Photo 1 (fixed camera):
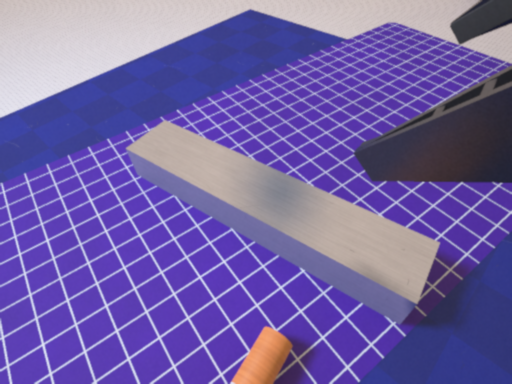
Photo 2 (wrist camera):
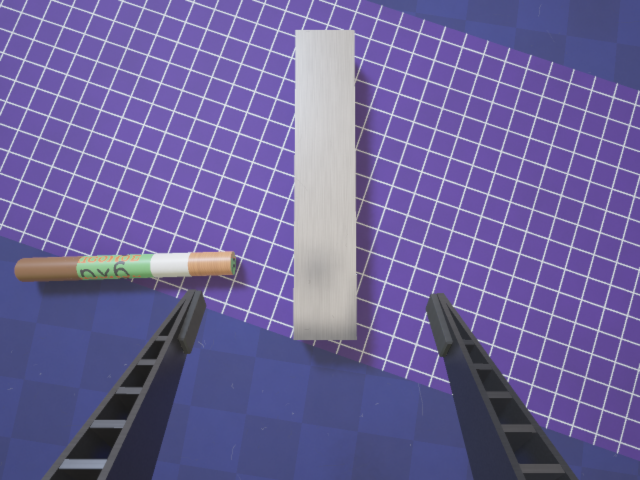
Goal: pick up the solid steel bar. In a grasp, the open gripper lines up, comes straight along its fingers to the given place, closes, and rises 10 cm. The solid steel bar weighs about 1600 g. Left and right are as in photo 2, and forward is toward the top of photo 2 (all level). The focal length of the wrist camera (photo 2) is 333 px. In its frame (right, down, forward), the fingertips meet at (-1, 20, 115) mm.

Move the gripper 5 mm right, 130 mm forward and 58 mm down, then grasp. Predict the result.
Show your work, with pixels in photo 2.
Open fingertips: (256, 49) and (395, 52)
Their height above the table: 61 mm
Way in: clear.
Between the pads: nothing. They close 44 mm short of it.
Answer: The fingers miss it, and close on air.

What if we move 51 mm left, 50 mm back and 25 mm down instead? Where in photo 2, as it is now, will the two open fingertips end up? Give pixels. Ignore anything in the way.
(94, 416) and (284, 418)

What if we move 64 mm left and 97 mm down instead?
(155, 284) and (277, 285)

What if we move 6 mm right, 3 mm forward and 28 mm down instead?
(240, 284) and (419, 287)

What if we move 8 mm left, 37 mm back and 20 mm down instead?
(197, 387) and (392, 389)
